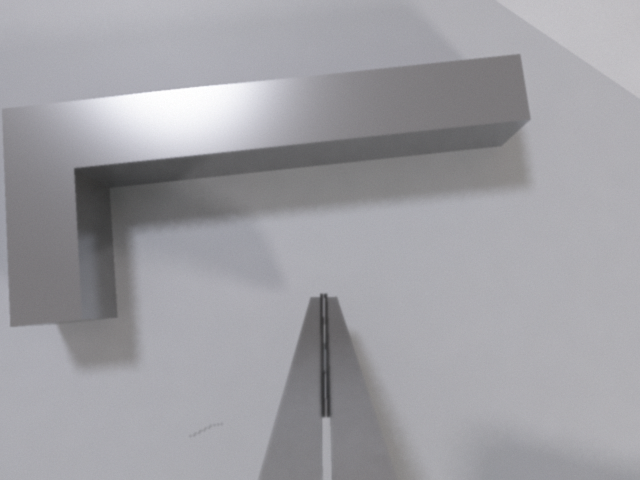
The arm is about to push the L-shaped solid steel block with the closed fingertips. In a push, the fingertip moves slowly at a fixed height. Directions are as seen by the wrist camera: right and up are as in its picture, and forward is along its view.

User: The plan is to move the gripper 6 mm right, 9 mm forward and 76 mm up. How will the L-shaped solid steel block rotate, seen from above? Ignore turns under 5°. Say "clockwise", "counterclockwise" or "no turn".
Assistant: counterclockwise

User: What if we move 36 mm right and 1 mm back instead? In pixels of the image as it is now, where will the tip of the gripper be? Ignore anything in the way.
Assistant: (480, 314)
